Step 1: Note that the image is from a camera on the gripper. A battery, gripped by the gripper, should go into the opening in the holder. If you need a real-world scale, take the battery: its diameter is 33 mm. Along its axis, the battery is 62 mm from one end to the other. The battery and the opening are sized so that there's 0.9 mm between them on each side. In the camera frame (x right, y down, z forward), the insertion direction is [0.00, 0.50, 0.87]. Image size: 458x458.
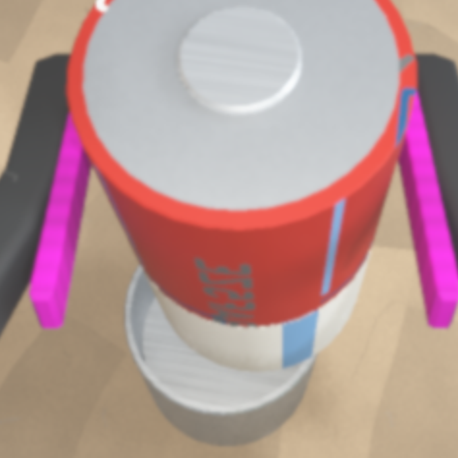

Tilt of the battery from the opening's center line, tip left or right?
right
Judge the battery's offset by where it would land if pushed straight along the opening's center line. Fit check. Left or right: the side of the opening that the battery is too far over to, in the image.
Right
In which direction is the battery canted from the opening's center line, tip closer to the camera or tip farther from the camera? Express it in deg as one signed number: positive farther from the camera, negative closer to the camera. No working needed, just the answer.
1.4
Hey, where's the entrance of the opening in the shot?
(224, 308)
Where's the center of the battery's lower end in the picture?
(257, 267)
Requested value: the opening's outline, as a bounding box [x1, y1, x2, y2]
[131, 221, 318, 405]
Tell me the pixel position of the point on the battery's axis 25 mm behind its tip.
(252, 208)
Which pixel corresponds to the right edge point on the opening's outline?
(317, 306)
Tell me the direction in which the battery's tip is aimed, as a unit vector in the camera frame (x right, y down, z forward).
[0.04, 0.48, 0.88]
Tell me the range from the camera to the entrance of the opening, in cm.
15.3 cm
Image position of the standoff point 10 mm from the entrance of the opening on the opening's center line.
(223, 291)
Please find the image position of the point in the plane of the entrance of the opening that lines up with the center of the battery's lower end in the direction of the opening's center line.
(255, 309)
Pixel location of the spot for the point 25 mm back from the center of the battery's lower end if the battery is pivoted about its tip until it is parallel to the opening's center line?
(259, 203)
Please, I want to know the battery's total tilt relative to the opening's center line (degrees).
2.7
